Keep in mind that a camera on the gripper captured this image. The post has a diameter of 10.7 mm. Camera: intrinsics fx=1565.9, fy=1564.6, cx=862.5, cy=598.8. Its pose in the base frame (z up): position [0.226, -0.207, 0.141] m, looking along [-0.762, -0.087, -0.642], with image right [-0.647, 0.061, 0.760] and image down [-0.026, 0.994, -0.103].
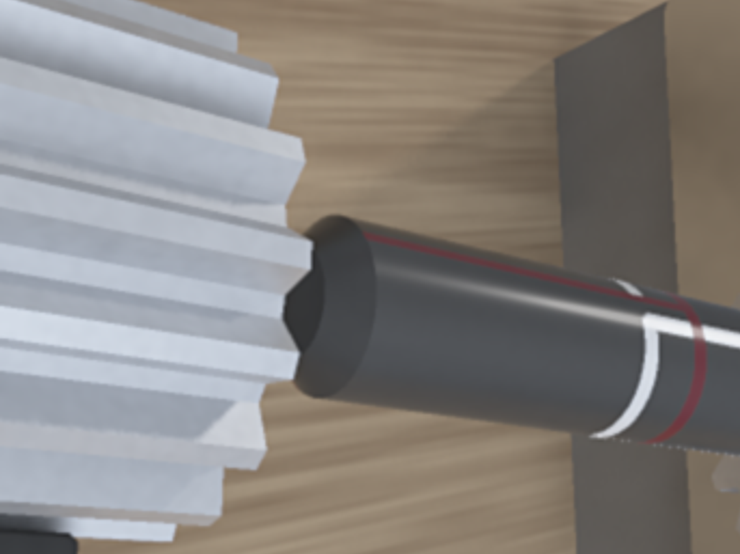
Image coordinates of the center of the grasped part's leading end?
[174, 286]

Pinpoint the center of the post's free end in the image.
[293, 301]

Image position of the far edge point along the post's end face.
[264, 295]

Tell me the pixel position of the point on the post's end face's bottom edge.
[285, 359]

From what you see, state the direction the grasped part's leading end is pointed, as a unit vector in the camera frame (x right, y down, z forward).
[0.65, 0.02, 0.76]

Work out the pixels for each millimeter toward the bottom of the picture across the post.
17.6

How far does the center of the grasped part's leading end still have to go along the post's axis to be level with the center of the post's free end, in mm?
6.2 mm

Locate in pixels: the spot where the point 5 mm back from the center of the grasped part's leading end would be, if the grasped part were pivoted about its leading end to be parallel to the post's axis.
[80, 269]

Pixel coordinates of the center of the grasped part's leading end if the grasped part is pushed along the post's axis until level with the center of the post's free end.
[280, 306]

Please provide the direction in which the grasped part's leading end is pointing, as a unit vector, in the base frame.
[-1.00, 0.00, 0.00]

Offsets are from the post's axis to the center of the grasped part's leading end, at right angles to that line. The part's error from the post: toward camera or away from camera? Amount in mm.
Away from camera, 1.4 mm.

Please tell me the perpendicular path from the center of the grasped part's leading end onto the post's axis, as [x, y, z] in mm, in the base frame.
[0.0, 0.0, 1.4]

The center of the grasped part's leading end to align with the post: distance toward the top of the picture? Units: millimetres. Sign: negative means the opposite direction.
+0.4

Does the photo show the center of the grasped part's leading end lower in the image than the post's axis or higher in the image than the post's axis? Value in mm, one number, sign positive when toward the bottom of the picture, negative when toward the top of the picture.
+0.4

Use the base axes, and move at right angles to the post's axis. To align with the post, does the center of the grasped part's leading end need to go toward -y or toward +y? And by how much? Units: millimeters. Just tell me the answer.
0.0 mm

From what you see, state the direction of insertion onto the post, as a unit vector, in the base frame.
[-1.00, 0.00, 0.00]
